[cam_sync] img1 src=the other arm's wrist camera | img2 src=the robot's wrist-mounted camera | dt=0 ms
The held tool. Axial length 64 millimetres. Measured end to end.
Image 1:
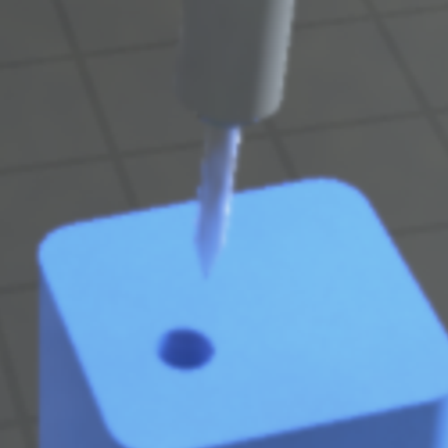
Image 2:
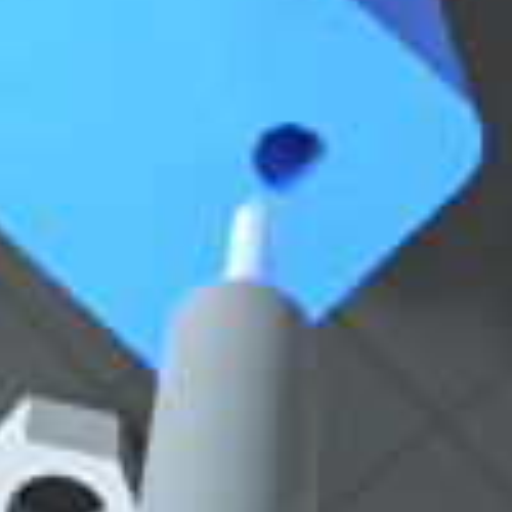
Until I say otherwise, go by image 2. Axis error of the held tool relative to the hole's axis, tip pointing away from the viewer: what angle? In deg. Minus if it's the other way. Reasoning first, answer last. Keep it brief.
Tip at [258, 197]
30 mm back along its center line: [236, 420]
If it were straight, that would be at [285, 429]
The difference has a component of 10.4 px toward the viewer
At about 15.57 px/mm, that's 10.4 / 15.57 = 0.7 mm
Its back end leans asin(0.7 / 30) = 1° that way, so its tip points away from the viewer
Answer: 1

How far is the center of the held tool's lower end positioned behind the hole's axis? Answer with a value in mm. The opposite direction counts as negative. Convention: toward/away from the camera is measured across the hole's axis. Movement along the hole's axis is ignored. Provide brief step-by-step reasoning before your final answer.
Image 2: tip at [258, 197], hole at [290, 159]
Image 1: tip at [204, 278], hole at [184, 349]
Let g be the gap along the axis, d the offset away from image 2's camera, and s the offset to the right in image 2
s ≈ -2.7 mm
In image 2 it looks 2.4 mm out along the axis: 0.43 g + 0.9 d + 0.01 s = 2.4
In image 1 it looks 6.8 mm out along the axis: 0.71 g + 0.23 d - 0.67 s = 6.8
Solving: g = 7.3 mm, d = -0.8 mm
Answer: -0.8
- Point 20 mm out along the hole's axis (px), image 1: [192, 192]
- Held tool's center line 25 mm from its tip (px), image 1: [230, 60]
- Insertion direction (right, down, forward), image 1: [0.02, 0.84, 0.55]
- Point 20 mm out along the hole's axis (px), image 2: [310, 293]
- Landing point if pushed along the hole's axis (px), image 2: [253, 152]
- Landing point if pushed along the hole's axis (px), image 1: [202, 333]

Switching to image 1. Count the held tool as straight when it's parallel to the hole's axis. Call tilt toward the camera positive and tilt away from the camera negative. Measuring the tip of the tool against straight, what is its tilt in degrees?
+5°

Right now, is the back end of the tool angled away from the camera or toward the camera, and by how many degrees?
Away from the camera, 5 degrees
